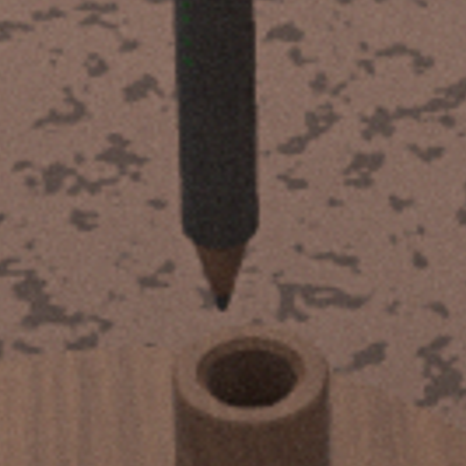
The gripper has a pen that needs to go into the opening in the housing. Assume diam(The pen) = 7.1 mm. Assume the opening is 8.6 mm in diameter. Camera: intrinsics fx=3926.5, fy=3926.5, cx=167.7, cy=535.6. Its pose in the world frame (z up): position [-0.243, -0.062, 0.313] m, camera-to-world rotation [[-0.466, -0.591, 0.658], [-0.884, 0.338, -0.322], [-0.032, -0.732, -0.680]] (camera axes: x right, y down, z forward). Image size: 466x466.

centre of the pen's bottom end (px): (222, 310)
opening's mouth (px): (250, 372)
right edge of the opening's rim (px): (297, 371)
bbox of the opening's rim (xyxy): [204, 342, 297, 402]
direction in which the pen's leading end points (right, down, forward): [0.03, 0.73, 0.68]
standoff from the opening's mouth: 5.0 mm
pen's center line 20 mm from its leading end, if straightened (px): (217, 137)
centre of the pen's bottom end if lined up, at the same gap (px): (249, 331)
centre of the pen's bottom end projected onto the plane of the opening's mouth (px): (223, 351)

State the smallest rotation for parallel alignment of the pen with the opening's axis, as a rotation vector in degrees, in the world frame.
[0, 0, 0]

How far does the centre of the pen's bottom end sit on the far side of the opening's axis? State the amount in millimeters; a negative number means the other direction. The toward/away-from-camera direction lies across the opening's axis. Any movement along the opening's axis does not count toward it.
3.1

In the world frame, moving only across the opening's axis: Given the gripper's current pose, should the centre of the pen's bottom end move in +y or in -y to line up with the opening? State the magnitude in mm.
0.7 mm -y

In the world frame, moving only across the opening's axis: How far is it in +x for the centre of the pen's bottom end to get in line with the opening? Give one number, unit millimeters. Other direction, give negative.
-3.9

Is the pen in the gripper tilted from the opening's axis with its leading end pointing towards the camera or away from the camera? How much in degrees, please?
0.0°

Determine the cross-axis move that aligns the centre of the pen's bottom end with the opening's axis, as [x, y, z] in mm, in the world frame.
[-3.9, -0.7, 0.0]
